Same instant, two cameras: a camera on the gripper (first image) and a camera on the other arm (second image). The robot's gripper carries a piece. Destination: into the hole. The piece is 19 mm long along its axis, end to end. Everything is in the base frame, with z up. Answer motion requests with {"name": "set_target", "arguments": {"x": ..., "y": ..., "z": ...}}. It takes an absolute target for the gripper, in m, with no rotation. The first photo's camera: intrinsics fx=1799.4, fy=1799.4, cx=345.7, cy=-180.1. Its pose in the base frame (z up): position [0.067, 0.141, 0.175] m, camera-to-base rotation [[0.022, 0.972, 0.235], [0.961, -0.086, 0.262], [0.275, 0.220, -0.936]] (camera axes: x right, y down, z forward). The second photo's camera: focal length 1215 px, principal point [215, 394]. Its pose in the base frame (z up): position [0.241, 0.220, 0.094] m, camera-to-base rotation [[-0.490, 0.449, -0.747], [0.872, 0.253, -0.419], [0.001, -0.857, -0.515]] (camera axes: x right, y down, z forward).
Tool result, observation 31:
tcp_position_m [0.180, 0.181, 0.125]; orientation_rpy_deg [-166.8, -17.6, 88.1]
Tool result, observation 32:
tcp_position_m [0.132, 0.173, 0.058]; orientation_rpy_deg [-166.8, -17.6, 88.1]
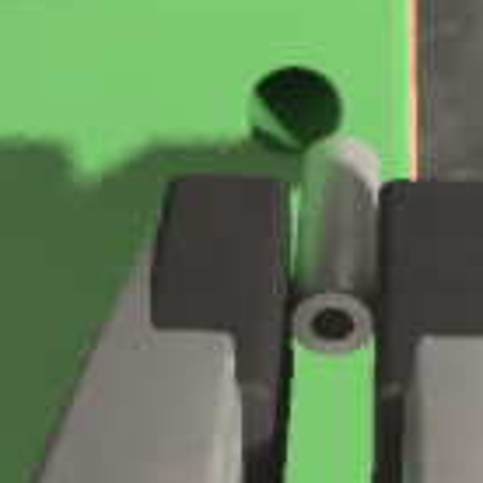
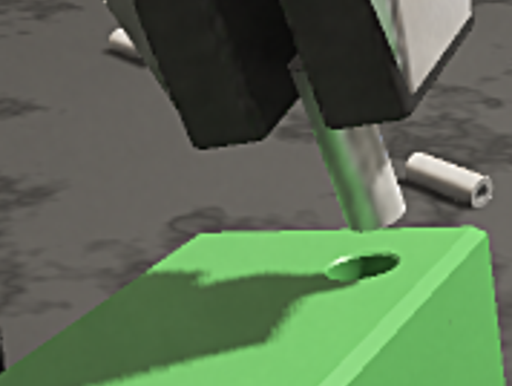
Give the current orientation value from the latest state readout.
[-166.8, -17.6, 88.1]
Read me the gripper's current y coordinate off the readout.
0.173
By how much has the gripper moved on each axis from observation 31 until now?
[-0.048, -0.008, -0.067]
